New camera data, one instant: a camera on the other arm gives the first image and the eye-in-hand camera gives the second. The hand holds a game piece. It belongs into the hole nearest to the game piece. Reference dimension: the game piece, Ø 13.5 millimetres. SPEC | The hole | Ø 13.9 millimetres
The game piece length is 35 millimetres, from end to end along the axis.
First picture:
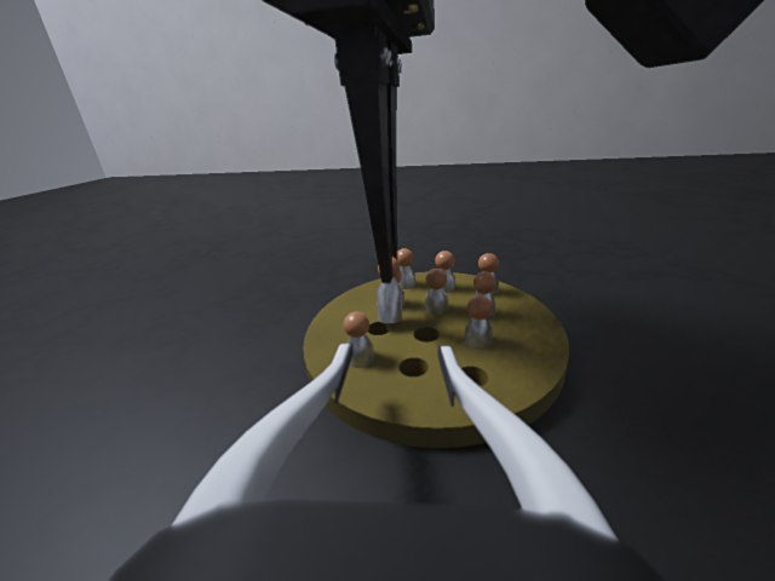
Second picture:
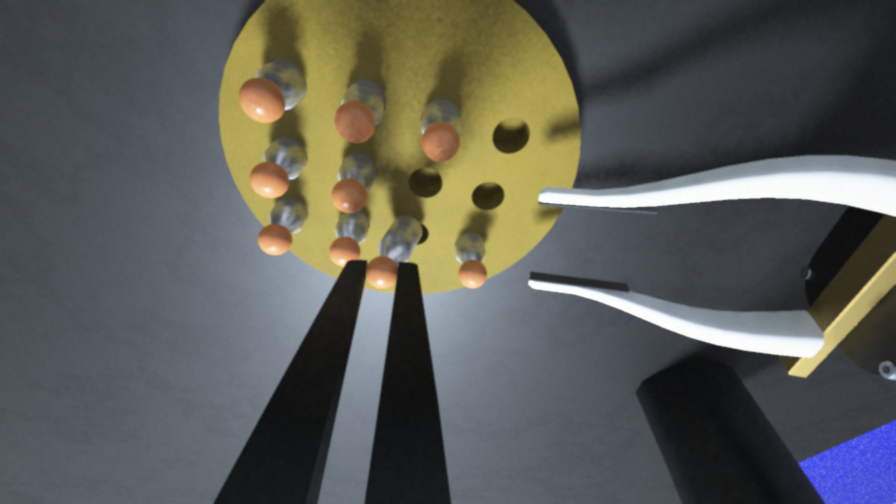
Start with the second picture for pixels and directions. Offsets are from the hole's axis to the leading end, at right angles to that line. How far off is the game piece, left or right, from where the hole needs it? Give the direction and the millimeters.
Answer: 2.9 mm left
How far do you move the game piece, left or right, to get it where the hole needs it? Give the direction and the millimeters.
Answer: 2.9 mm right
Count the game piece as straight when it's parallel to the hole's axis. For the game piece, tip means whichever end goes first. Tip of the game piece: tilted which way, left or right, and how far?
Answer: 14.7° to the right
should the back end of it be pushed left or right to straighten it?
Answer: right
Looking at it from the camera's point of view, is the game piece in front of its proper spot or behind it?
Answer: front
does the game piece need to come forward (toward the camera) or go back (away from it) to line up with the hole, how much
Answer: back, 5.8 mm
